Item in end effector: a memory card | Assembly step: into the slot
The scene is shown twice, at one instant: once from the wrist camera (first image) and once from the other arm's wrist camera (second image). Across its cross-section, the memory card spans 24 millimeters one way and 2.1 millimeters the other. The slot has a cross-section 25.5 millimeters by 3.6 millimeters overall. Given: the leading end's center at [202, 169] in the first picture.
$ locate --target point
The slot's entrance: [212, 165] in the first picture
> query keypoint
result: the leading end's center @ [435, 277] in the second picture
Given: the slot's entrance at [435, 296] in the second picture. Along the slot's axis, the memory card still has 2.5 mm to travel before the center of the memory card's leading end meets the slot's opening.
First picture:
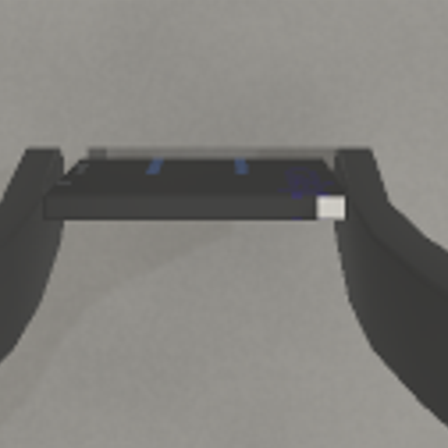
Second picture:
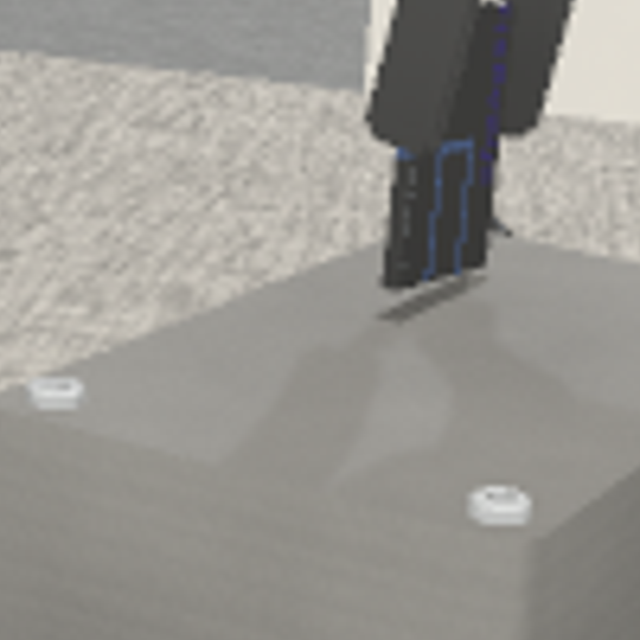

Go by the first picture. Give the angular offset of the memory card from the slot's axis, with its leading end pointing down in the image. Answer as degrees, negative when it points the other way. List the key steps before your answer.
Leading end at [202, 169]
30 mm back along its center line: [196, 204]
If it were straight, that would be at [167, 211]
The difference has a component of 7.1 px up in the image
At about 12.44 px/mm, that's 7.1 / 12.44 = 0.6 mm
Its rear end leans asin(0.6 / 30) = 1° that way, so its leading end points down in the image
So: 1
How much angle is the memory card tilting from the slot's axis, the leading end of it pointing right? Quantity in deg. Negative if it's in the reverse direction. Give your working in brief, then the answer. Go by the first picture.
Leading end at [202, 169]
30 mm back along its center line: [196, 204]
If it were straight, that would be at [167, 211]
The difference has a component of 29.0 px right
At about 12.36 px/mm, that's 29.0 / 12.36 = 2.3 mm
Its rear end leans asin(2.3 / 30) = 4° that way, so its leading end points left
So: -4
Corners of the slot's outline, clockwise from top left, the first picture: [86, 146], [339, 148], [339, 183], [86, 181]
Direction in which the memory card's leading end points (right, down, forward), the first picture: [0.00, 0.02, 1.00]
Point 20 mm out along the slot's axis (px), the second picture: [450, 130]
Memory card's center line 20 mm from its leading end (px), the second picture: [453, 108]
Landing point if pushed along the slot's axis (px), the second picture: [433, 298]
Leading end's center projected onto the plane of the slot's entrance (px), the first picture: [204, 166]
